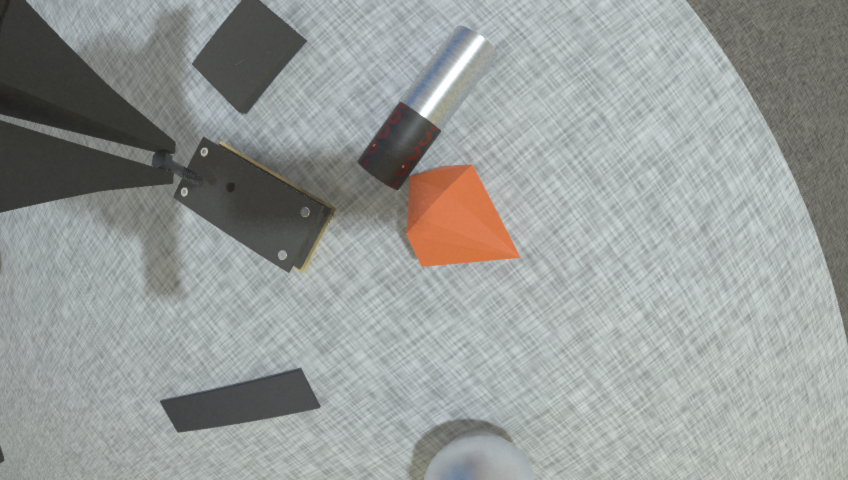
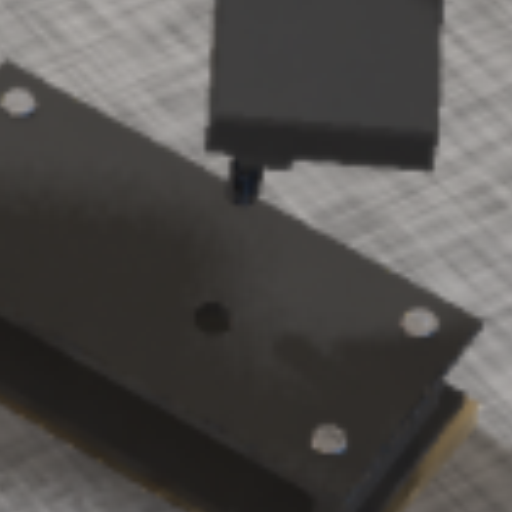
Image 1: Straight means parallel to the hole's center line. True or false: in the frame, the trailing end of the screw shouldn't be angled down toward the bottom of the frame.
False
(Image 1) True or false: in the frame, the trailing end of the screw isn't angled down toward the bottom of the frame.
True
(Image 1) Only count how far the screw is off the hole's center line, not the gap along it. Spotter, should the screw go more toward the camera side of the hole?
Yes
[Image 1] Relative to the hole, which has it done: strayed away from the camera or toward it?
away
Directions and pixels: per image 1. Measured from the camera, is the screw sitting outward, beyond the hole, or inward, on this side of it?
Outward
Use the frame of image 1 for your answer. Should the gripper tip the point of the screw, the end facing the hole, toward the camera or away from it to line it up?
Away from it
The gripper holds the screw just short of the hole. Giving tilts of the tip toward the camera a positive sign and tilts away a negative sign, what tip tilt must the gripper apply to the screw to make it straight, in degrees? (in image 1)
-2°
